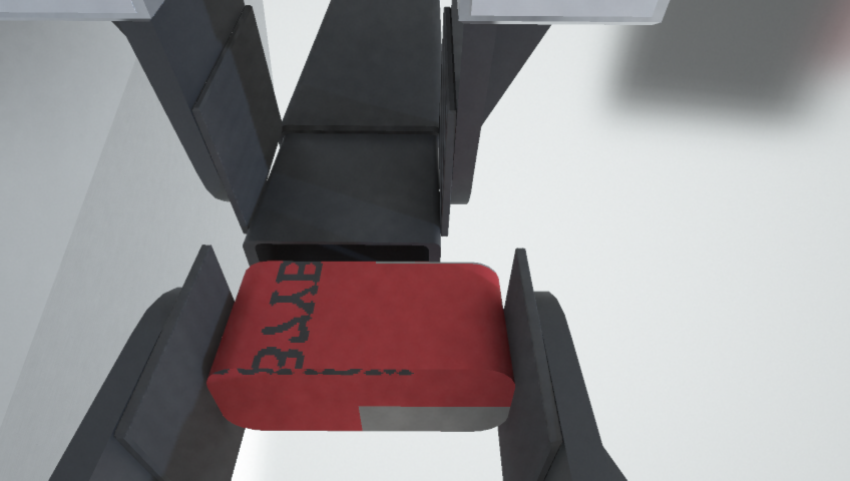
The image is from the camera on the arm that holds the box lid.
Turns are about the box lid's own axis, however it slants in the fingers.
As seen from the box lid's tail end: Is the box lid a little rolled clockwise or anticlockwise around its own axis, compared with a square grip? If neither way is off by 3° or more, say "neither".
neither
